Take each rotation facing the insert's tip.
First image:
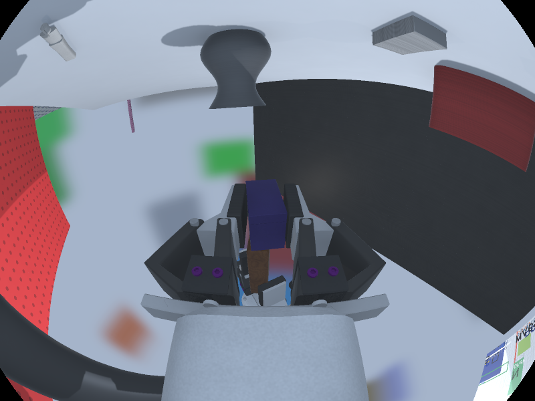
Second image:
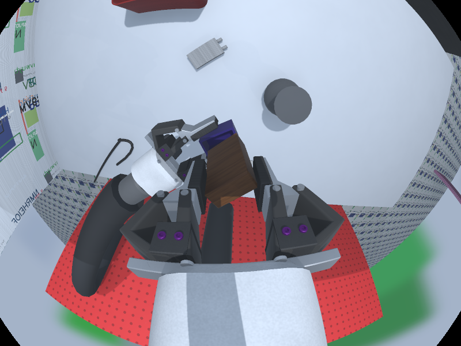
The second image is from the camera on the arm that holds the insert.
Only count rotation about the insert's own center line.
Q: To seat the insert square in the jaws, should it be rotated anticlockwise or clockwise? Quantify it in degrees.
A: Anticlockwise, 31 degrees
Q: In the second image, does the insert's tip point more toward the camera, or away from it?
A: Away
